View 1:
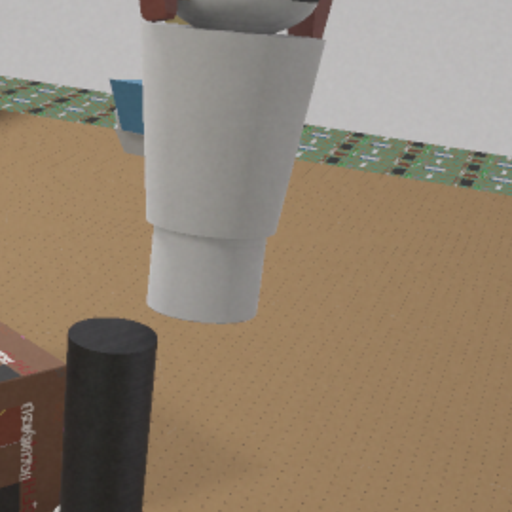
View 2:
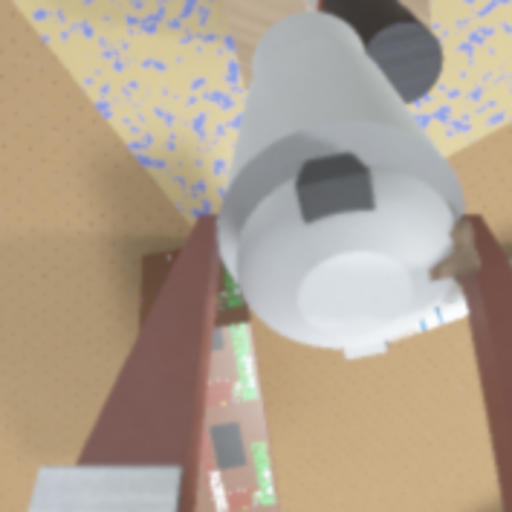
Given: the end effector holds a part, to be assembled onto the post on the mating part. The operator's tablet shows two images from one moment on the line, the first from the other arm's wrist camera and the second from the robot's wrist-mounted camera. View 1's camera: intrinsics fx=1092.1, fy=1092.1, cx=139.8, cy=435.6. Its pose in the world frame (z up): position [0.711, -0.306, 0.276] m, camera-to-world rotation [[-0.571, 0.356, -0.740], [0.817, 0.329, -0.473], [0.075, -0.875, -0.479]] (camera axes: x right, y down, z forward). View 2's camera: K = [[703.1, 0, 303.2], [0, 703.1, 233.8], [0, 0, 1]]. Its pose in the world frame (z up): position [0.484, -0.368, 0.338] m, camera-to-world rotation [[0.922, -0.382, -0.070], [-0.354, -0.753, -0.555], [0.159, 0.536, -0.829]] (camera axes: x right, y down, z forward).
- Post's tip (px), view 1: [112, 334]
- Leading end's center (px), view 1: [201, 308]
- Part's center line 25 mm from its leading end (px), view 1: [212, 208]
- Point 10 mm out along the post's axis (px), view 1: [115, 296]
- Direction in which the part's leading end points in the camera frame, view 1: [-0.09, 0.92, 0.37]
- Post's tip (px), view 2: [402, 65]
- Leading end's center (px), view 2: [309, 66]
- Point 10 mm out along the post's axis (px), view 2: [413, 79]
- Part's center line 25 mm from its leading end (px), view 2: [319, 116]
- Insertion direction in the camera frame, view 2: [-0.16, -0.54, 0.83]
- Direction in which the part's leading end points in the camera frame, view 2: [-0.08, -0.62, 0.78]
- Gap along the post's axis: 4 mm
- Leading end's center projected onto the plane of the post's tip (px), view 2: [306, 61]
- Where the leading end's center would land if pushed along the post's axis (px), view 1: [200, 322]

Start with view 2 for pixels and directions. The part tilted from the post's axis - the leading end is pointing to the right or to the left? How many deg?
5° right

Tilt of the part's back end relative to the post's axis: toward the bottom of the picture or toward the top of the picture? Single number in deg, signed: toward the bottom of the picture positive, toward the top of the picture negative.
5

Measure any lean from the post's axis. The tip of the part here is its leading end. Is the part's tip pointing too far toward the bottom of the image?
No

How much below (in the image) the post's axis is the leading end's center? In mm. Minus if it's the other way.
-2

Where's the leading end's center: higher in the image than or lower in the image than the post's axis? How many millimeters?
2 mm higher
